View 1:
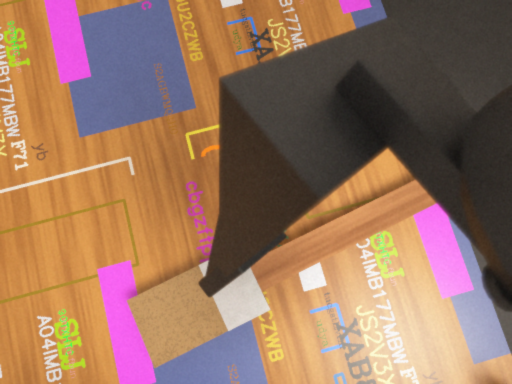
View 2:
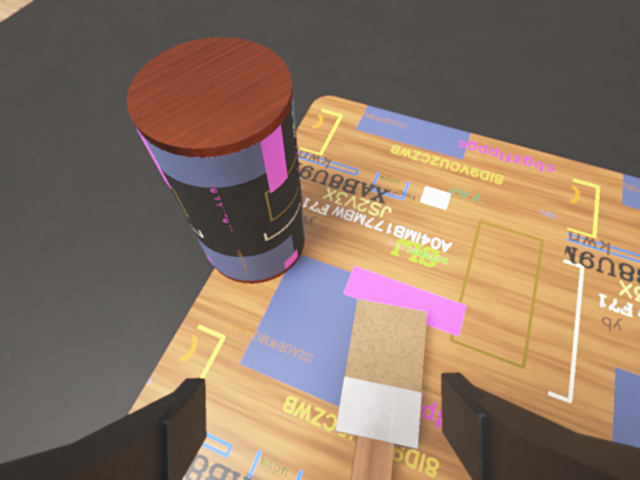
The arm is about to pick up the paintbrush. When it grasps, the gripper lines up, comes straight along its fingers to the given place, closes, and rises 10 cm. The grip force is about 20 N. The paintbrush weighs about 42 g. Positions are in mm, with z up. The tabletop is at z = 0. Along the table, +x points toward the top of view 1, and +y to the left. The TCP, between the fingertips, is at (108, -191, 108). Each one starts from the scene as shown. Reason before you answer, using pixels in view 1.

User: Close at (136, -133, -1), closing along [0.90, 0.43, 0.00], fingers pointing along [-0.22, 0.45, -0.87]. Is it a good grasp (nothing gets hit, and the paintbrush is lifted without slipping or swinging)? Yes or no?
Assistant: Open fingertips: (159, 217) and (203, 318)
Their height above the table: -1 mm
Way in: a finger hits the paintbrush at (229, 309).
Answer: No

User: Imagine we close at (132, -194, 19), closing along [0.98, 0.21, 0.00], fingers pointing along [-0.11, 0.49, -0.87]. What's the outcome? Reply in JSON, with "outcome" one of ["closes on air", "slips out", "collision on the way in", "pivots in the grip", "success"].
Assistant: Open fingertips: (268, 215) and (296, 336)
Their height above the table: 19 mm
Way in: clear.
Between the pads: nothing. They close 4 mm short of it.
Answer: {"outcome": "closes on air"}
